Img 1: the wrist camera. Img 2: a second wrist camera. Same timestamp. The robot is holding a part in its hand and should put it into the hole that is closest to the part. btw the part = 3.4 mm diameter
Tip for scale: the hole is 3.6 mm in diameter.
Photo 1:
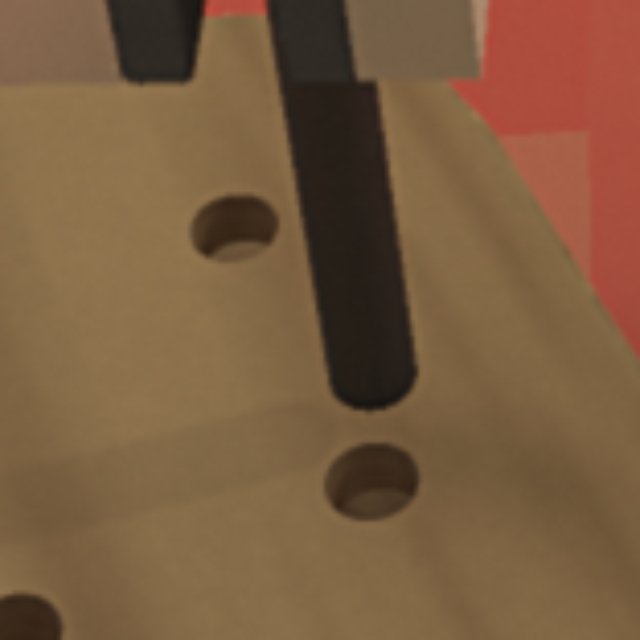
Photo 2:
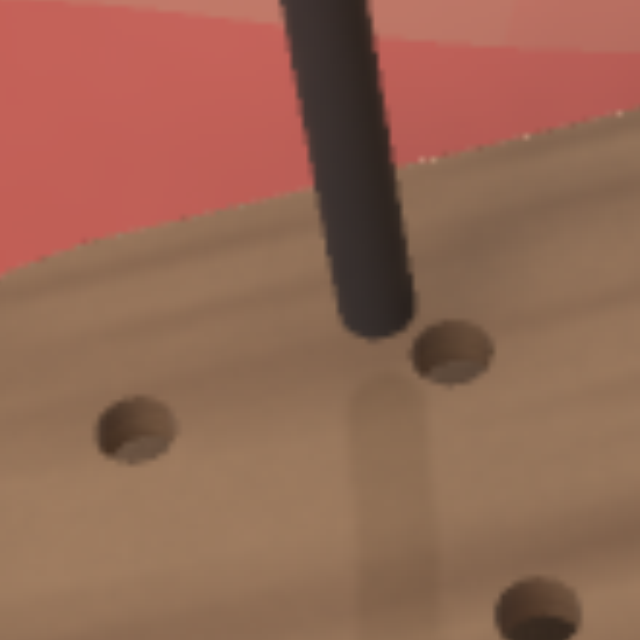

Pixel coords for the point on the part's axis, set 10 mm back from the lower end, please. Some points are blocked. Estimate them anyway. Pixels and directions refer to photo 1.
(347, 208)
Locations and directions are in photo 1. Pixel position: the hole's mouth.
(372, 481)
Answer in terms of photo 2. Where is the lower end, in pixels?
(378, 313)
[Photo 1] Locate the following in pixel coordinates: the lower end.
(374, 380)
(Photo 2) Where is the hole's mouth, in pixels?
(452, 352)
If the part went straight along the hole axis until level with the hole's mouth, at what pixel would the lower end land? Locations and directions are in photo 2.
(383, 342)
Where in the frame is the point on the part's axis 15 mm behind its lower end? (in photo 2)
(338, 82)
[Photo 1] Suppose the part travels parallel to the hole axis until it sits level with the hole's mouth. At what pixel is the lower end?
(379, 414)
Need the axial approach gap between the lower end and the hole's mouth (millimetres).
2 mm
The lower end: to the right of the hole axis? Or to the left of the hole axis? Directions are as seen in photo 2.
Left
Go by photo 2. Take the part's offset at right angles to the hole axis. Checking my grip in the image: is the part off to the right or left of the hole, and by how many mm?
Left, 3 mm
